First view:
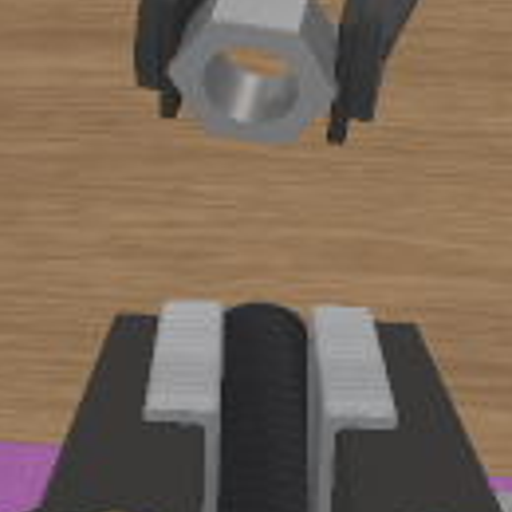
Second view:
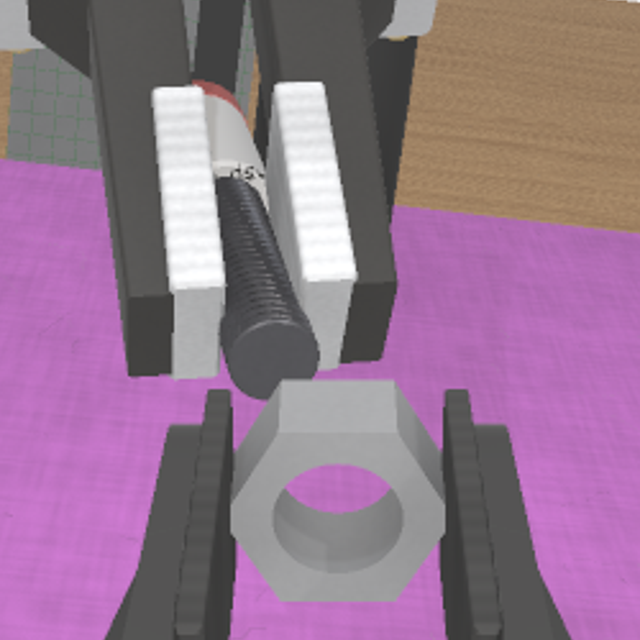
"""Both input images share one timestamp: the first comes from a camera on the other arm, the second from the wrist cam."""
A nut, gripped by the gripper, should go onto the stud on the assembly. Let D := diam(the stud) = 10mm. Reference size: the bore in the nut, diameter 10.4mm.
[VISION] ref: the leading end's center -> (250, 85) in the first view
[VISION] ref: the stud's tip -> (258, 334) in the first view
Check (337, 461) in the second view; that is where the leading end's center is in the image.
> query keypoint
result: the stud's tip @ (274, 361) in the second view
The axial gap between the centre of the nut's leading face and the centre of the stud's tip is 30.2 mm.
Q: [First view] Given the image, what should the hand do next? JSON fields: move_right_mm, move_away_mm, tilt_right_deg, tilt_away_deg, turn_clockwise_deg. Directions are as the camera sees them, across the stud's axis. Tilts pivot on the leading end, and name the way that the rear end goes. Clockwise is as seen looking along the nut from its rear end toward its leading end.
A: {"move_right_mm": 0.0, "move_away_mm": 7.3, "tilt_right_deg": -11, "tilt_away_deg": 0, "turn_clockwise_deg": 0}
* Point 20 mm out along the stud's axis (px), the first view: (254, 198)
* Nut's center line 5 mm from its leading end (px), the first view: (258, 58)
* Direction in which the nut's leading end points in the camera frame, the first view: [-0.18, 0.82, -0.55]
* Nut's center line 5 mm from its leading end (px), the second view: (337, 494)
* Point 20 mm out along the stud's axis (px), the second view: (310, 468)
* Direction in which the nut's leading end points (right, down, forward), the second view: [0.00, -0.41, 0.91]
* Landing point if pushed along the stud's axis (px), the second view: (278, 298)
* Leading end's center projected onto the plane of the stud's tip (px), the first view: (256, 280)
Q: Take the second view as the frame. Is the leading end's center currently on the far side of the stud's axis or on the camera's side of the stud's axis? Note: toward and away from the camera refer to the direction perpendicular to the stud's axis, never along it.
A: Camera's side
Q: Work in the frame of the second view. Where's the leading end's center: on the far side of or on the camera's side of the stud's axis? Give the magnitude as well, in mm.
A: 6.9 mm to the camera's side
